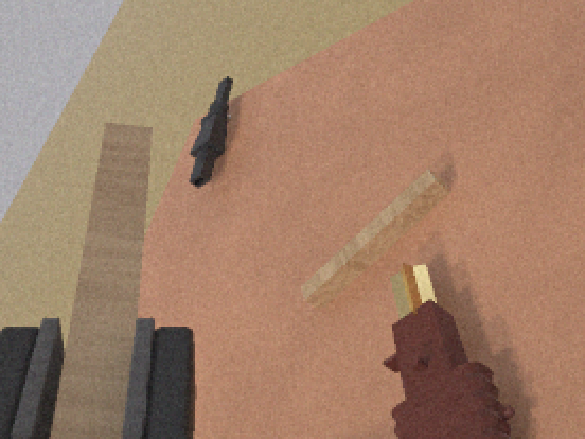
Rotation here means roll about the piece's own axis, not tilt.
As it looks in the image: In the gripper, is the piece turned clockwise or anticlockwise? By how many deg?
9° clockwise
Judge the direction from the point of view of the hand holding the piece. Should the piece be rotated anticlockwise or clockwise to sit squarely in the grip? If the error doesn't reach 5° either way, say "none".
Anticlockwise
